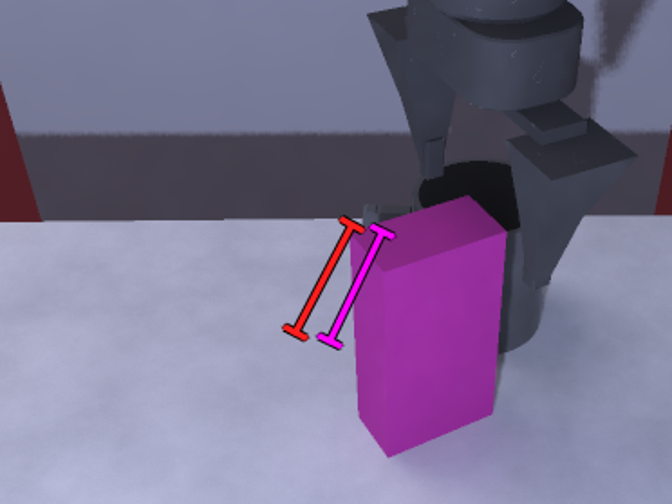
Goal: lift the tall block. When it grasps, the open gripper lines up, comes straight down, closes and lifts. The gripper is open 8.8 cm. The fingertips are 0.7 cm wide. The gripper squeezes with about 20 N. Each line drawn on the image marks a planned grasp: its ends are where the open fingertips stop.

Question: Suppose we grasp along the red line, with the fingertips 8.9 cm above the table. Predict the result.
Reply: The fingers miss it, and close on air.
